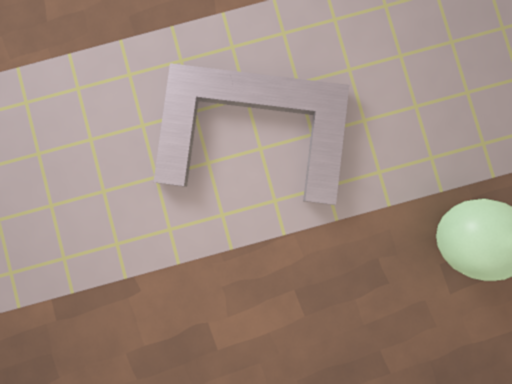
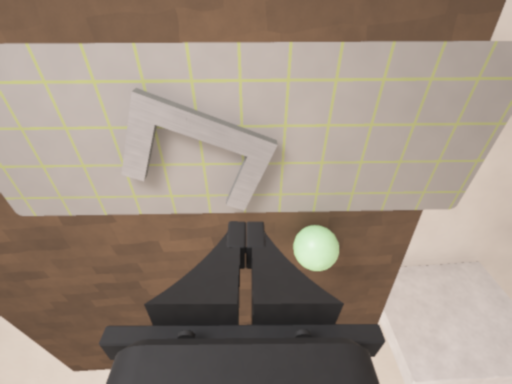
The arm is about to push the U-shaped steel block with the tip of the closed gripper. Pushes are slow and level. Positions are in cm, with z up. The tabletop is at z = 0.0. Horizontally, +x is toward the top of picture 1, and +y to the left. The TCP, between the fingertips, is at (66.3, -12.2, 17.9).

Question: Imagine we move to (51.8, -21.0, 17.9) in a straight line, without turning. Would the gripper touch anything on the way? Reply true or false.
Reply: false
